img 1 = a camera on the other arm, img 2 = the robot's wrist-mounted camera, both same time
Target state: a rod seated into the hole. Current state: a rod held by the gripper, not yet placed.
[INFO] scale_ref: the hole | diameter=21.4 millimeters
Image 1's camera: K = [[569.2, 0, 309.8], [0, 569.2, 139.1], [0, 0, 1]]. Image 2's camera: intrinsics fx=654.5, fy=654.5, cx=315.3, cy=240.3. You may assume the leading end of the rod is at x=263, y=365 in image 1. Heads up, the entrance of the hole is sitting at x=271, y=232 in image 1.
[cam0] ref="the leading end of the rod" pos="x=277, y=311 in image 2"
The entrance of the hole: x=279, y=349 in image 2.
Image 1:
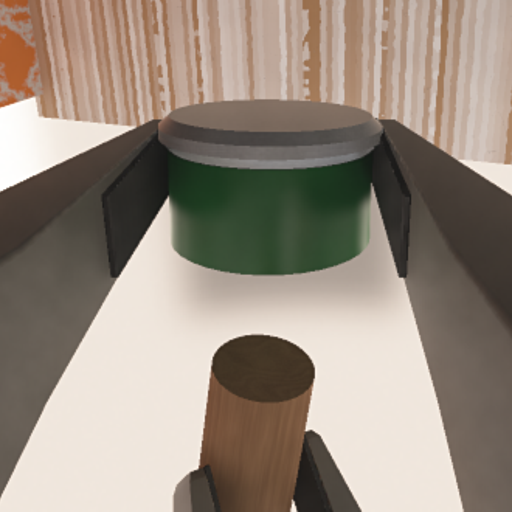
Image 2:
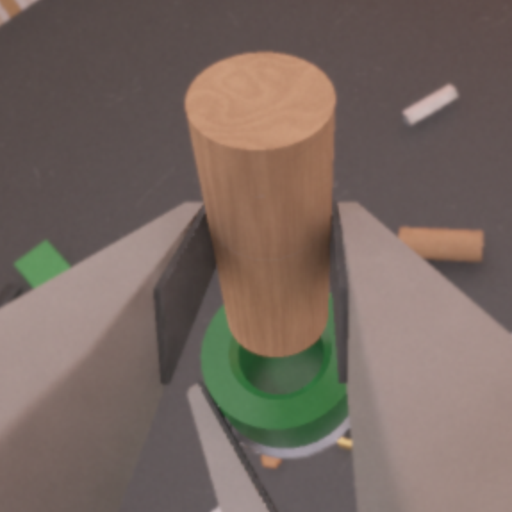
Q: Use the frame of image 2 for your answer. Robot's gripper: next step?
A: Swing the rod's back end 7° left and 5° to the near side, pivoting on its tip. Shift the rod 0.21 cm left and 0.35 cm to the far side. Then slide it straight in.
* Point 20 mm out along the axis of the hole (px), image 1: x=270, y=324
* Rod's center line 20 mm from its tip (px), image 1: x=251, y=447
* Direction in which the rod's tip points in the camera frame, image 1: [0.15, -0.96, -0.25]
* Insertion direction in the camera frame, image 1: [0.02, -0.98, -0.20]
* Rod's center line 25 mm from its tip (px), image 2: x=271, y=235
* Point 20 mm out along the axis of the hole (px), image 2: x=268, y=314
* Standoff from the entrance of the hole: 2.67 cm
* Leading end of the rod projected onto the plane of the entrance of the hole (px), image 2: x=292, y=359
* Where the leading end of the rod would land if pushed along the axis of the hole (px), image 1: x=264, y=240
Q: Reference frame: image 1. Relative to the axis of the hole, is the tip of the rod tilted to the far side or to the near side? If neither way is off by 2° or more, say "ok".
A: Near side
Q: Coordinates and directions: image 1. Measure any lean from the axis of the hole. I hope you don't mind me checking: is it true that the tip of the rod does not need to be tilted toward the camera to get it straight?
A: Yes
